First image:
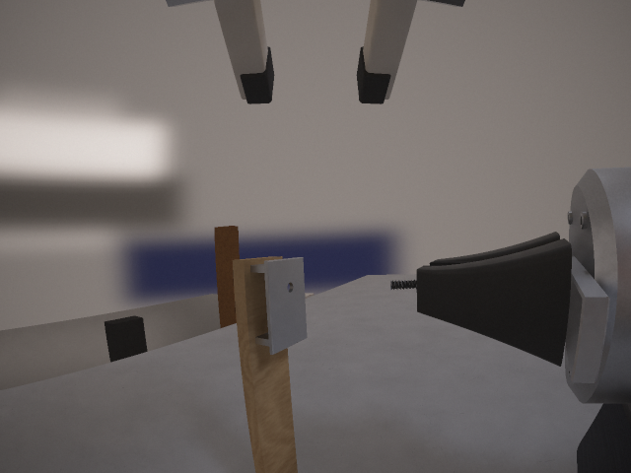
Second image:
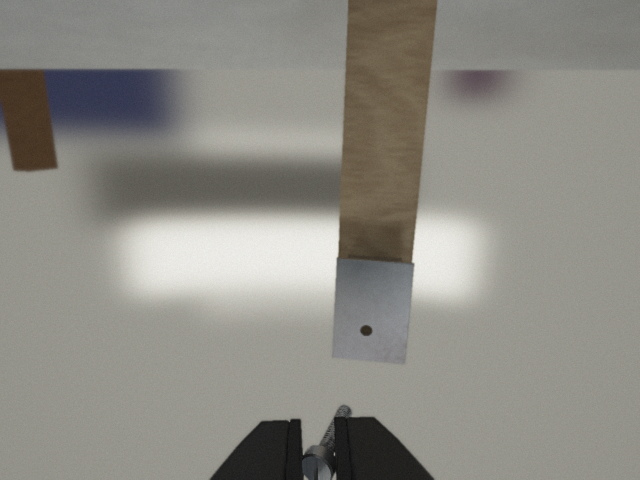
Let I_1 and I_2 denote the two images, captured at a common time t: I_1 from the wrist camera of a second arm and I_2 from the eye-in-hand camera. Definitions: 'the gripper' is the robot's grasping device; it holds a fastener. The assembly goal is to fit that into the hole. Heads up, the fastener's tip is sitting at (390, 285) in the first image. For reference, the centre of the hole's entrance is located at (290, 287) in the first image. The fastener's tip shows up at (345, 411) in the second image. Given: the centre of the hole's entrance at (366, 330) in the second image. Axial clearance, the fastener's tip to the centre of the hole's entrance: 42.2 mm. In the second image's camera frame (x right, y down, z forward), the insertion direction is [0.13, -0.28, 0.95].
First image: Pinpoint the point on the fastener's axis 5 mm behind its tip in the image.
(403, 284)

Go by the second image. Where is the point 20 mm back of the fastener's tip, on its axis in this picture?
(316, 469)

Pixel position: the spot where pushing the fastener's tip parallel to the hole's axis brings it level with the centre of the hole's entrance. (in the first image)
(295, 283)

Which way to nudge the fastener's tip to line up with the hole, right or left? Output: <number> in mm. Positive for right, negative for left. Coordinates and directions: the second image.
+4.1

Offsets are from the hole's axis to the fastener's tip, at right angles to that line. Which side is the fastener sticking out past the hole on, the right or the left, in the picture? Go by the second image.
left

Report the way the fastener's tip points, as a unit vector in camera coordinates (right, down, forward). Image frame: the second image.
[0.36, -0.26, 0.89]

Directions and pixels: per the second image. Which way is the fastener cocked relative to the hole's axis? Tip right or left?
right

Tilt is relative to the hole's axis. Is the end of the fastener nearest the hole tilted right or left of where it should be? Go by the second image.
right

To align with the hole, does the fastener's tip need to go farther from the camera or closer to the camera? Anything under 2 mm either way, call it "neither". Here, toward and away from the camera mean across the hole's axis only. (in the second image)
neither

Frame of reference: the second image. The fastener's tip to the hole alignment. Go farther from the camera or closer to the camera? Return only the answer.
closer

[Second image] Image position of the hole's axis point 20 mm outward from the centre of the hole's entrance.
(364, 361)

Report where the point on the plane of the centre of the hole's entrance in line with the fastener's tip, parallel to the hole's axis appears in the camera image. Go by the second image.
(354, 332)

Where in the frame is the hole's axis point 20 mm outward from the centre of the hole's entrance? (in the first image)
(332, 289)
